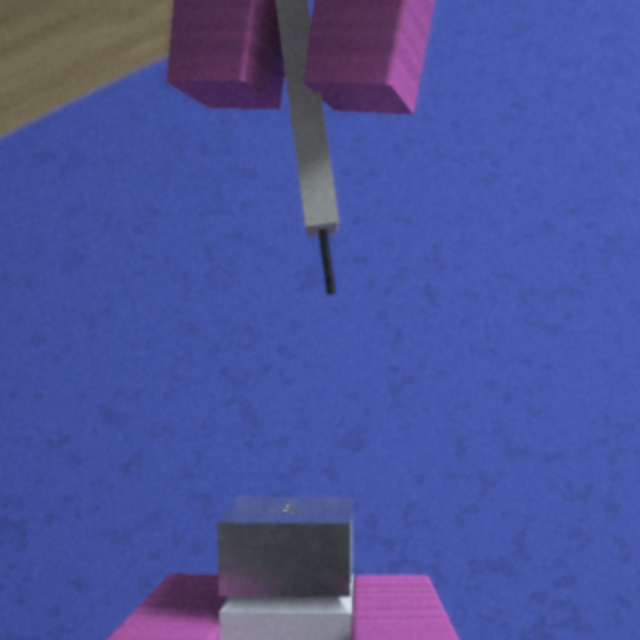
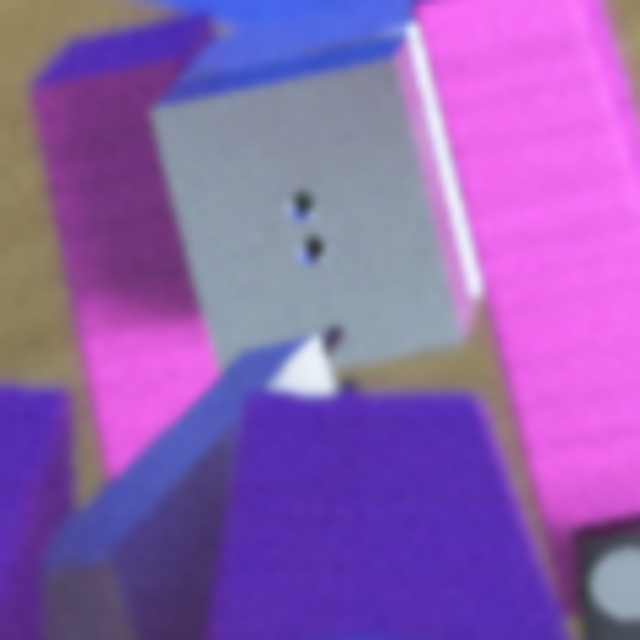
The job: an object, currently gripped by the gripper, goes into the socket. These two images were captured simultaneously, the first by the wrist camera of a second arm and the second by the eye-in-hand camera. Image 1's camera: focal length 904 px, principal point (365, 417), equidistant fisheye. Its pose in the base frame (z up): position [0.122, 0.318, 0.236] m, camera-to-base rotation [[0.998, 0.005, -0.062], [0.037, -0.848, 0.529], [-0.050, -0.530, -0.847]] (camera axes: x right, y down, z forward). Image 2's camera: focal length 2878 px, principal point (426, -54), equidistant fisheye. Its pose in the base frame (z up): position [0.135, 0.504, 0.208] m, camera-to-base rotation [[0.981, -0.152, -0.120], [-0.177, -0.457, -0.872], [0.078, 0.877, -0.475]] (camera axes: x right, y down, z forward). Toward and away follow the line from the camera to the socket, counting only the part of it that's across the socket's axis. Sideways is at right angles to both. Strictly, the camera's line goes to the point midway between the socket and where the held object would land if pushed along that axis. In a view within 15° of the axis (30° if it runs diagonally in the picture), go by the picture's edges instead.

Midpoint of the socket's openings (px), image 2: (307, 227)
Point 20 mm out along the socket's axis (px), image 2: (250, 331)
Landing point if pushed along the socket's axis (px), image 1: (331, 511)
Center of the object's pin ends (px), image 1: (331, 293)

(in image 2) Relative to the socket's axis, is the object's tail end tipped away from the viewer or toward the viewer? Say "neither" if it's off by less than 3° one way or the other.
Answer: Away

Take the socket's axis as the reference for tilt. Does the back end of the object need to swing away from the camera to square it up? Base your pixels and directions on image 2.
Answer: No
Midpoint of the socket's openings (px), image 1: (289, 508)
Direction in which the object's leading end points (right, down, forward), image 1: [0.14, 0.99, 0.05]

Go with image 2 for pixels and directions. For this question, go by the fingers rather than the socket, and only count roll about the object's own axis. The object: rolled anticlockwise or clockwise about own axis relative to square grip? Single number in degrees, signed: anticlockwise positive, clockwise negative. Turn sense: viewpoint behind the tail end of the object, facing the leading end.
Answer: 17

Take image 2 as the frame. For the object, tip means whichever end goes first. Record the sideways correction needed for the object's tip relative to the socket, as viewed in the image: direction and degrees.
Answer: Left, 7°

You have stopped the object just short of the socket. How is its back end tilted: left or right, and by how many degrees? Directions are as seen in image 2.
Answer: Left, 7°
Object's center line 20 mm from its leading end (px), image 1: (306, 116)
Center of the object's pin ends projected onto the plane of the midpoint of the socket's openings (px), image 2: (396, 231)

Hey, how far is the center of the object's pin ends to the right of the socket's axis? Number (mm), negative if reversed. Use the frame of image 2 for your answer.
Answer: 4.5

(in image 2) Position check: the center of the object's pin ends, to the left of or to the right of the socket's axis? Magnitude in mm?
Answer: 4.5 mm right

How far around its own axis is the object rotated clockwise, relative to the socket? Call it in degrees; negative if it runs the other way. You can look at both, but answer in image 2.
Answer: -3

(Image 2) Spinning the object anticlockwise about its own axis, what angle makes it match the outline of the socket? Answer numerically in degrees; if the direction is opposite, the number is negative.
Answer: -3
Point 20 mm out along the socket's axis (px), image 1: (288, 328)
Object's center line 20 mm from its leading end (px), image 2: (210, 505)
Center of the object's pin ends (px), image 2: (342, 359)
